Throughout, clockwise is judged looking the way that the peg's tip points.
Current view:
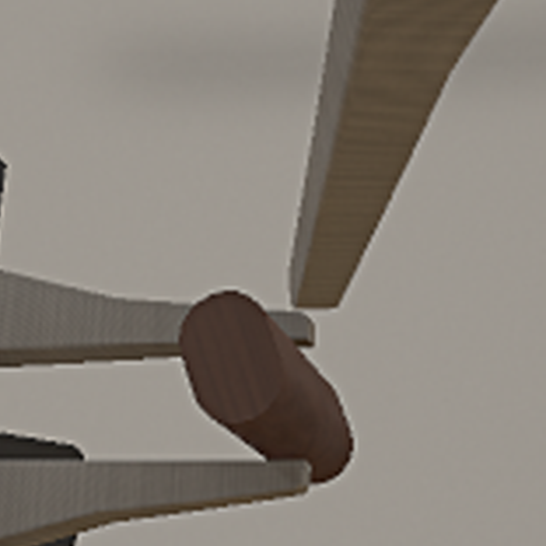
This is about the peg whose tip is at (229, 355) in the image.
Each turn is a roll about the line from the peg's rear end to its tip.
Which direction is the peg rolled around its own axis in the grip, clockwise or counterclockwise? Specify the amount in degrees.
21 degrees clockwise
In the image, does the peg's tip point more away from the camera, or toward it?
toward
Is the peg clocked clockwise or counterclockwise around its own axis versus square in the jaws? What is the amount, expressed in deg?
21 degrees clockwise
